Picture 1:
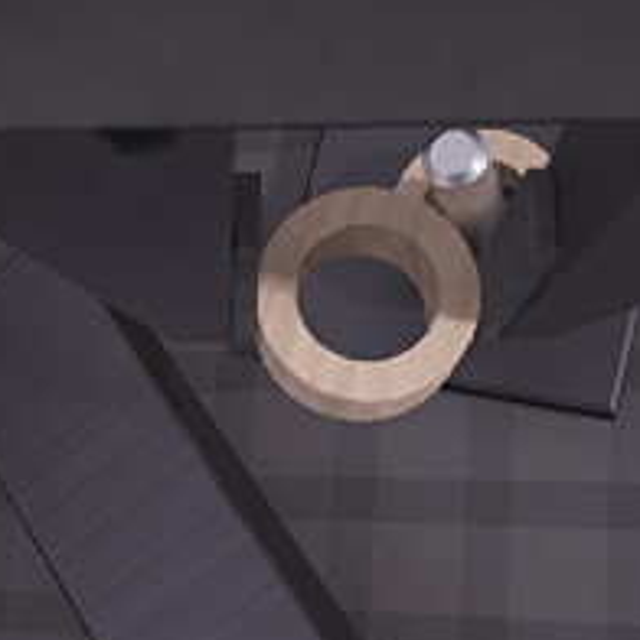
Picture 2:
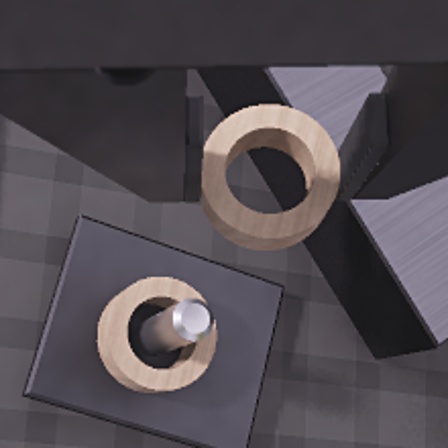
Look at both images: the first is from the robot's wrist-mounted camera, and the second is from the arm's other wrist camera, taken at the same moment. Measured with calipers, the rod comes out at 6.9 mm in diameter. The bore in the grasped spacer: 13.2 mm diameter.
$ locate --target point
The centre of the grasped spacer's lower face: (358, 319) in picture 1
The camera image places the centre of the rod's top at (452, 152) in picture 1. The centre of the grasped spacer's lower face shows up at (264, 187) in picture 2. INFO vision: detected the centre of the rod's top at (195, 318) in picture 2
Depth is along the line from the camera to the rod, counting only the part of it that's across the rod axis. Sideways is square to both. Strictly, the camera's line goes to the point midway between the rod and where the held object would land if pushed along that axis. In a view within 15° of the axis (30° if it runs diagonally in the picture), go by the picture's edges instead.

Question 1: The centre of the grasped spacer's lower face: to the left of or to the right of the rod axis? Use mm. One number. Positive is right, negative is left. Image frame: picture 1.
-15.9

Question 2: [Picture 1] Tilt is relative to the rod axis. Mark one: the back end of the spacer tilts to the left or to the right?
right

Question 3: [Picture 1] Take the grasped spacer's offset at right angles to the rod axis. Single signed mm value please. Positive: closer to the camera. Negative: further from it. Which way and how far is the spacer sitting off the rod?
14.3
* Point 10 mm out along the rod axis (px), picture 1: (437, 112)
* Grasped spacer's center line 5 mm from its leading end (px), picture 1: (363, 303)
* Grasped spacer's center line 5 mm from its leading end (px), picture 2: (267, 177)
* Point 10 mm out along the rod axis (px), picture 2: (217, 308)
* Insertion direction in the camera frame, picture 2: [-0.28, 0.19, 0.94]
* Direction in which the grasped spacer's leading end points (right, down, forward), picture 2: [0.03, 0.19, 0.98]
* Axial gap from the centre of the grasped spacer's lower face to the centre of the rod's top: 8.8 mm
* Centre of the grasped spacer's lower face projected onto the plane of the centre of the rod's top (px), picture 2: (242, 203)
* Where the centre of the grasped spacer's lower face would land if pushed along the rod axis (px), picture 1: (377, 342)

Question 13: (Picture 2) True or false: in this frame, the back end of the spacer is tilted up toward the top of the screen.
True

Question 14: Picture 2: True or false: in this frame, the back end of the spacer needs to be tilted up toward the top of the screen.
False

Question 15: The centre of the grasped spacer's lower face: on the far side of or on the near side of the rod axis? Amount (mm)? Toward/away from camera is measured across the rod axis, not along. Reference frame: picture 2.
Far side, 17.7 mm

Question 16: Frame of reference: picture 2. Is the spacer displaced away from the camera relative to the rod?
Yes

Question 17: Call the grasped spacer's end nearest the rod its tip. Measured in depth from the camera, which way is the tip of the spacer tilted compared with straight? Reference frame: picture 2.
Away from the camera
